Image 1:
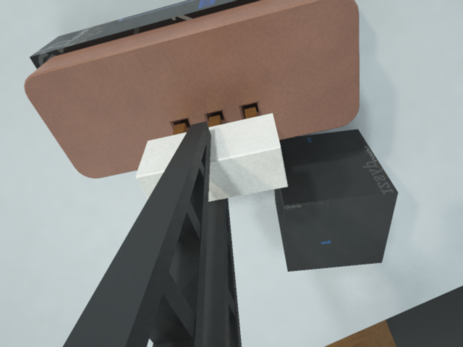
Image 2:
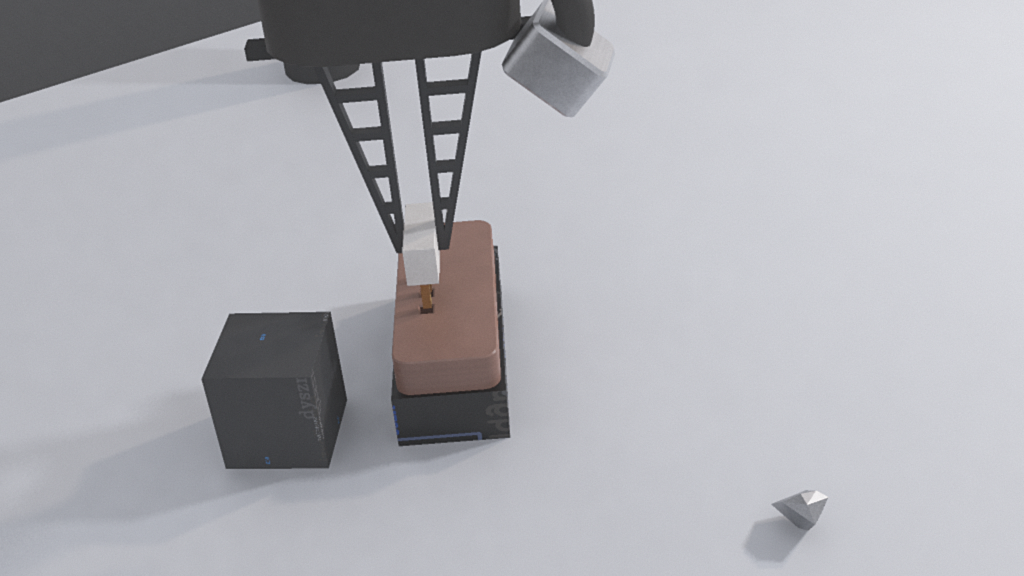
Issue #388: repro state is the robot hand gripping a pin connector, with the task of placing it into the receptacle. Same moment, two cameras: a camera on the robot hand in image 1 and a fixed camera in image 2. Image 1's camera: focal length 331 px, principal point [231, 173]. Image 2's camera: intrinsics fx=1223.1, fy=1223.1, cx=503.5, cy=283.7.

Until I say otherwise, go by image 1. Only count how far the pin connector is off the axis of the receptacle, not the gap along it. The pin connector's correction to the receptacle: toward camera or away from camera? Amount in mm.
Away from camera, 0.8 mm.
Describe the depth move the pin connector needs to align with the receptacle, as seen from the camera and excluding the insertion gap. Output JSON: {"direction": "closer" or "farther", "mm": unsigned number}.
{"direction": "farther", "mm": 0.8}
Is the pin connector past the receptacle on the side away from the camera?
No
